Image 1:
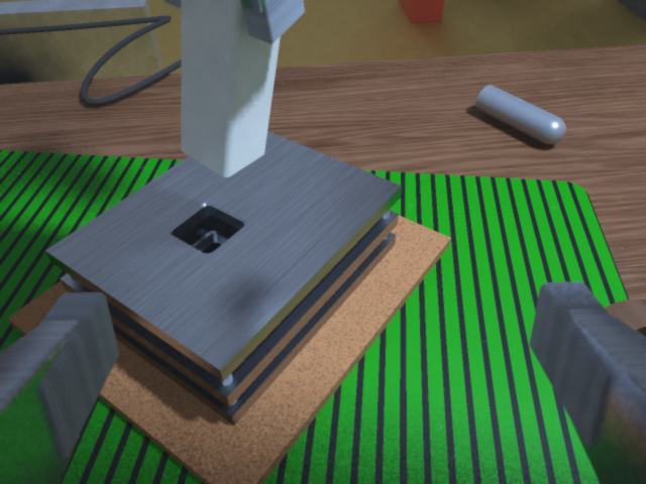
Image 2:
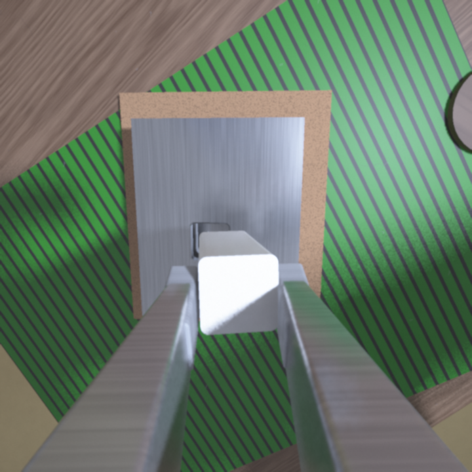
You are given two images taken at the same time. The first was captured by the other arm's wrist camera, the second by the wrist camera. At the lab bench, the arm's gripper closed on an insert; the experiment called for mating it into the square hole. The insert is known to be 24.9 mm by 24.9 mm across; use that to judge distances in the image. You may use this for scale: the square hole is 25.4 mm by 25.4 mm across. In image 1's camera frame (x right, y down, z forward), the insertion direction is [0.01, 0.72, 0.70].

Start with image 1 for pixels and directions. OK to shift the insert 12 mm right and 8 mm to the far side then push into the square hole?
Not yet. That move goes the wrong way. Swing the insert's back end 10° left and 4° to the far side, pivoting on its tip. Move the insert 12 mm left and 8 mm to the far side. Then push it straight in.
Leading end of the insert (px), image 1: (223, 150)
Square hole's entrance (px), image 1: (207, 226)
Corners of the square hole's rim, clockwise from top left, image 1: (168, 231), (207, 202), (246, 222), (208, 253)
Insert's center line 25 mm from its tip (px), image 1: (227, 96)
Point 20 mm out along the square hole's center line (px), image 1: (200, 193)
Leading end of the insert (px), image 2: (223, 254)
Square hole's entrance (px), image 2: (209, 242)
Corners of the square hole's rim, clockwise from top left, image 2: (190, 223), (228, 224), (228, 261), (191, 260)
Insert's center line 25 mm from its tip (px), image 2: (227, 264)
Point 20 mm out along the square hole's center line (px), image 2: (204, 250)
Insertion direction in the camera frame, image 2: [0.07, -0.21, 0.98]
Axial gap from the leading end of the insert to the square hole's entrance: 46 mm
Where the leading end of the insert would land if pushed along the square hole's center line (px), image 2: (231, 236)
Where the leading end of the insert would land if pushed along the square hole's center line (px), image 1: (237, 233)
